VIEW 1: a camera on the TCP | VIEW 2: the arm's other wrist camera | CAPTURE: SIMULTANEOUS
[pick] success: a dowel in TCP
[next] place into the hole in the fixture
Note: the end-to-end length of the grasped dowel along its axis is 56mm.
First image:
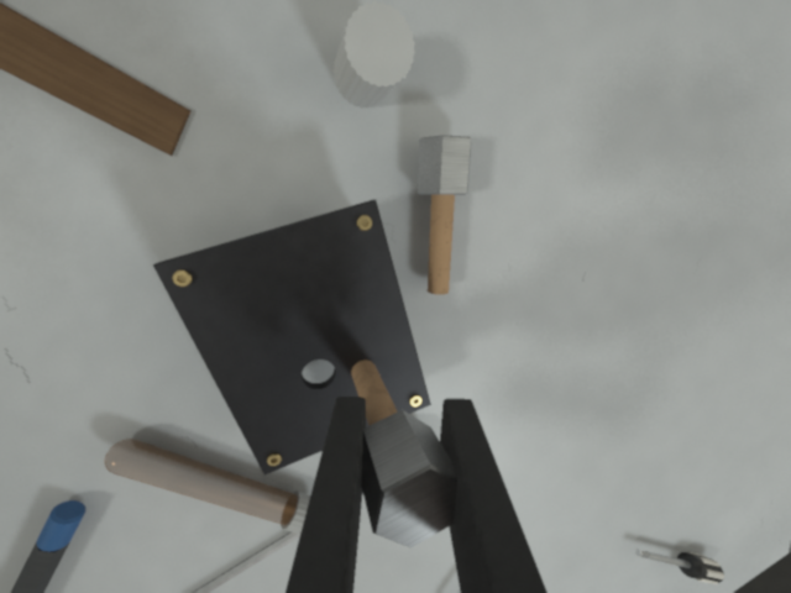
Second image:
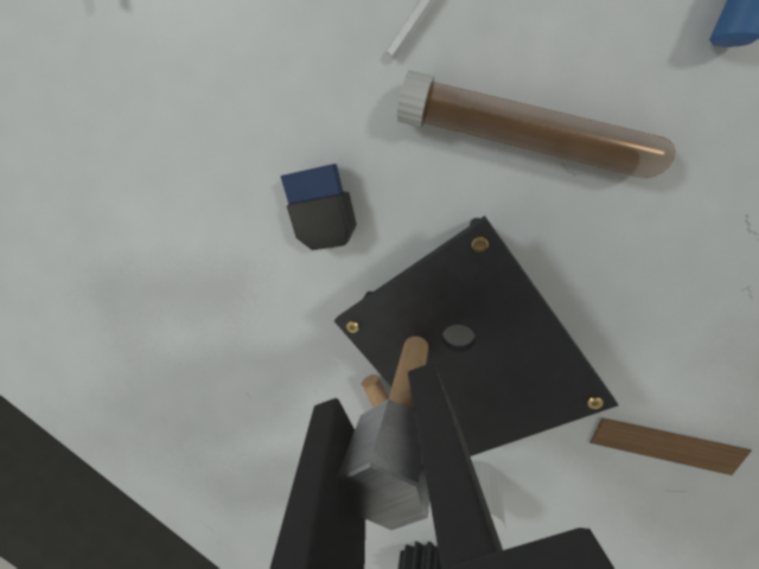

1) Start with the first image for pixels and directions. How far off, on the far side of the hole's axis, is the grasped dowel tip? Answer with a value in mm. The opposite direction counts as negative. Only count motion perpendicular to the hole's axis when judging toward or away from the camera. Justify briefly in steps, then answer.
The first image: tip at [363, 371], hole at [318, 374]
The second image: tip at [416, 346], hole at [458, 338]
Let g be the gap along the axis, d the offset away from the first image's camera, and s the offset to the right in the first image
s ≈ 14.5 mm
In the first image it looks 1.9 mm out along the axis: 0.49 g + 0.87 d - 0.11 s = 1.9
In the second image it looks 3.6 mm out along the axis: 0.53 g - 0.72 d + 0.44 s = 3.6
Solving: g = 0.1 mm, d = 3.9 mm
So: 3.9
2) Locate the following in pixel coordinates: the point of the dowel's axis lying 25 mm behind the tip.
[381, 415]
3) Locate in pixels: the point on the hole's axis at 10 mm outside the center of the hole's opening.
[321, 390]
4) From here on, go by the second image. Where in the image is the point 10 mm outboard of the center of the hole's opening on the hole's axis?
[458, 356]
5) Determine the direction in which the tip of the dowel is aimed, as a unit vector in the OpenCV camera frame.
[0.23, -0.39, 0.89]
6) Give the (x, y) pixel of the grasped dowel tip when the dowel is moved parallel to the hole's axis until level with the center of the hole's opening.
[416, 346]
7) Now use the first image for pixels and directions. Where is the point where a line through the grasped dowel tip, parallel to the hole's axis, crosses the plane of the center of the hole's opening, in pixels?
[363, 371]
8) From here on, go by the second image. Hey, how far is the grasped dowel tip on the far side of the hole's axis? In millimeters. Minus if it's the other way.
5.8
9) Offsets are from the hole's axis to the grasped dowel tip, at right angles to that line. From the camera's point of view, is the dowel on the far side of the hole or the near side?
The far side
